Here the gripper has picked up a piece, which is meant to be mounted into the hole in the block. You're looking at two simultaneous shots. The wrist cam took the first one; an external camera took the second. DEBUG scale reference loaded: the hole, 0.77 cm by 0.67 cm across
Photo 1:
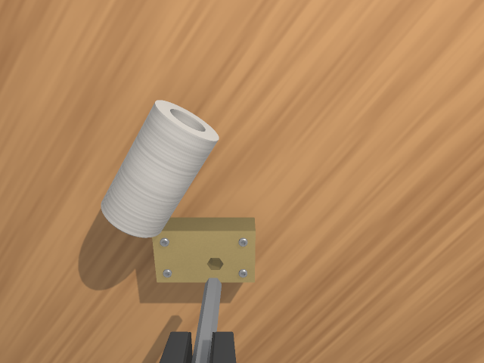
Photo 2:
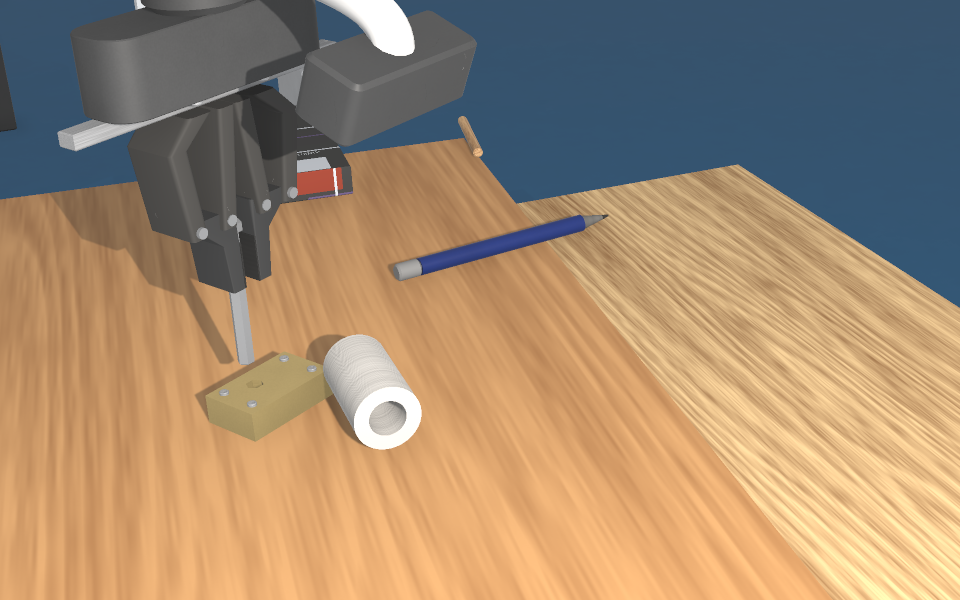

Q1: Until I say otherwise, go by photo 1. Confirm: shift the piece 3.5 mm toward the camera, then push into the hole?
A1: Yes. It's already straight, so go ahead.
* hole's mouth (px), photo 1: (215, 264)
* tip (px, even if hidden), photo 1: (213, 283)
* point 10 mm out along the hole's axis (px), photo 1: (213, 277)
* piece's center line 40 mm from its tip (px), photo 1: (202, 359)
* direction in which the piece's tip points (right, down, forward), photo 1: [0.01, -0.37, 0.93]
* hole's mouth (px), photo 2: (254, 384)
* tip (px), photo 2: (246, 361)
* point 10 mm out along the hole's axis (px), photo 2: (251, 363)
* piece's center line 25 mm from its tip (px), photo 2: (239, 307)
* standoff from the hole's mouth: 9.5 mm
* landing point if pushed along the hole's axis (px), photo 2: (249, 381)
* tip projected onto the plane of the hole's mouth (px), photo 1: (215, 270)
